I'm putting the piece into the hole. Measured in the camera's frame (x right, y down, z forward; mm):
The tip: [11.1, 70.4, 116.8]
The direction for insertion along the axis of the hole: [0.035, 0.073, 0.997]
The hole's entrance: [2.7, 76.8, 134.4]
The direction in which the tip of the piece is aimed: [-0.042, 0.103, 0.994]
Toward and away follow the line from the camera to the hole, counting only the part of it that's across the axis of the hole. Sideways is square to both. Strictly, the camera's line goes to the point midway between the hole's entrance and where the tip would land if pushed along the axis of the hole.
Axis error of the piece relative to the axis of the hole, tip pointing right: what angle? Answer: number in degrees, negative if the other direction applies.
-5

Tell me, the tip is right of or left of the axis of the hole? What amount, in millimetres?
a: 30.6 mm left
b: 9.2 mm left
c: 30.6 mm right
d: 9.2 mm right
d

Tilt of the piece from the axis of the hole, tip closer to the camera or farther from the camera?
farther

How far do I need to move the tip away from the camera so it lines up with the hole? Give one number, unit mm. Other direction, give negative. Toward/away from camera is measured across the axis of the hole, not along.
4.8
